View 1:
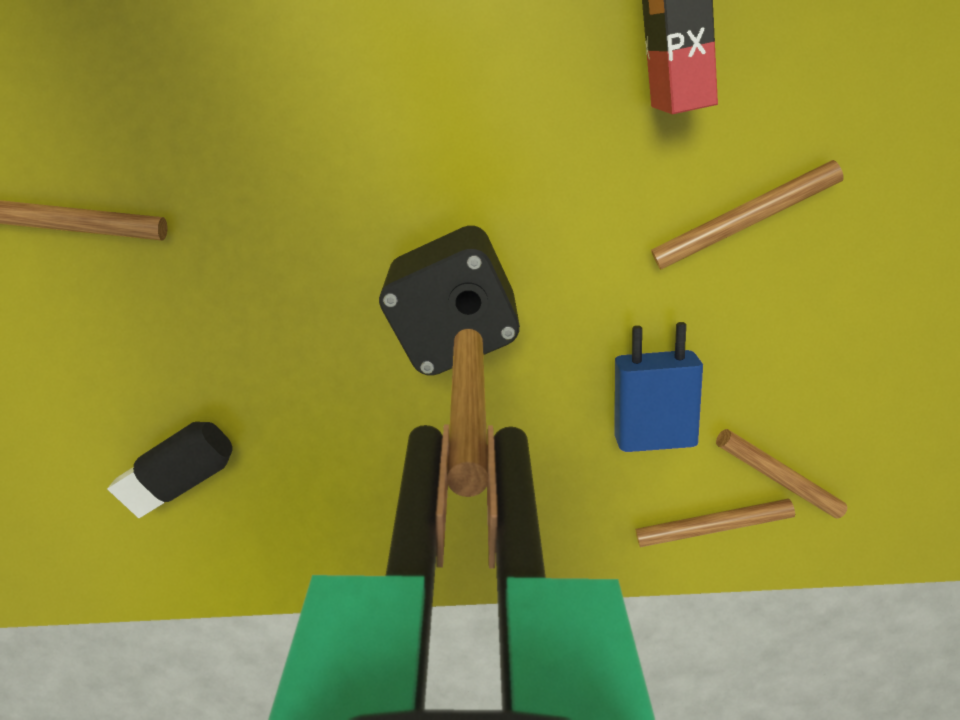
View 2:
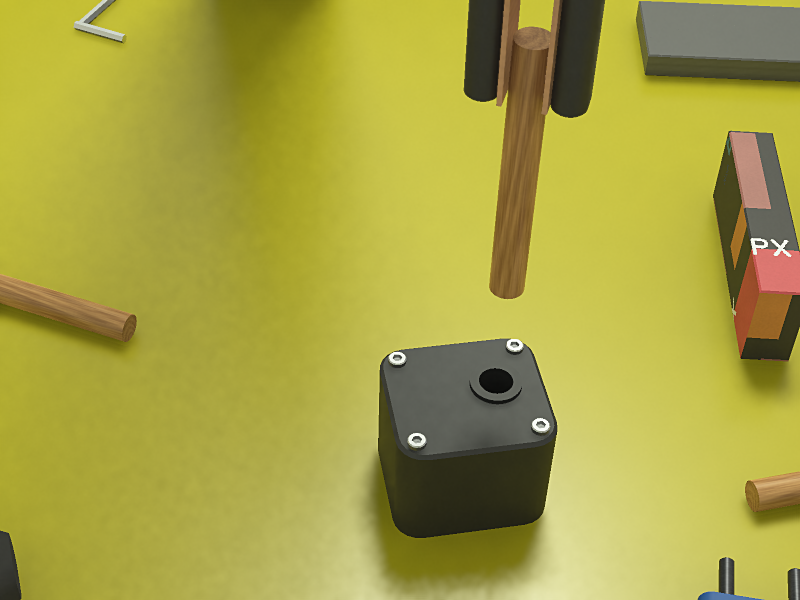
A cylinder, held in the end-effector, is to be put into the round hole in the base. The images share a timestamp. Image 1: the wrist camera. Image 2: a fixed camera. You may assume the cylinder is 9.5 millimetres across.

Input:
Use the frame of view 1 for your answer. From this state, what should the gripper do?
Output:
It's lined up and straight, so push it straight in.
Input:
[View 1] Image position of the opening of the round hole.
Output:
x=468, y=302
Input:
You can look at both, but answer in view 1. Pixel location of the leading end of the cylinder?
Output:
x=468, y=342
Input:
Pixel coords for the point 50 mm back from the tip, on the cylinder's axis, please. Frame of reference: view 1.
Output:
x=468, y=418
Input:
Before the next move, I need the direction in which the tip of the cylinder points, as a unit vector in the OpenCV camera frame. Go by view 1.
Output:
[-0.01, -0.42, 0.91]
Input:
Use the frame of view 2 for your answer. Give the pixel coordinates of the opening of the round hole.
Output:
x=496, y=380
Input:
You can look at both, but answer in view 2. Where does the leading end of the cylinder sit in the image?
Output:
x=506, y=286
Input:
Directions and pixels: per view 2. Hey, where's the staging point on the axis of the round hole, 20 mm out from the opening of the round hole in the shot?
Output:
x=501, y=331
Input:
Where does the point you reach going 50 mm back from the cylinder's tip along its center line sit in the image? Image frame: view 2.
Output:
x=523, y=136
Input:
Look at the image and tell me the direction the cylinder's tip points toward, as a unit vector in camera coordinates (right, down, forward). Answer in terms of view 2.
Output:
[-0.03, 0.72, 0.70]
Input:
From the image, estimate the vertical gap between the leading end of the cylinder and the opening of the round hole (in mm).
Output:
37 mm
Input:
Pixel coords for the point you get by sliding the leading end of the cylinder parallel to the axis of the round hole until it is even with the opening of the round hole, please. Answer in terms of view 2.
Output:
x=496, y=381
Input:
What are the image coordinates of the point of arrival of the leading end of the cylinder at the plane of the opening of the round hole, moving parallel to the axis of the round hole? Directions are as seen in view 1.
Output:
x=468, y=303
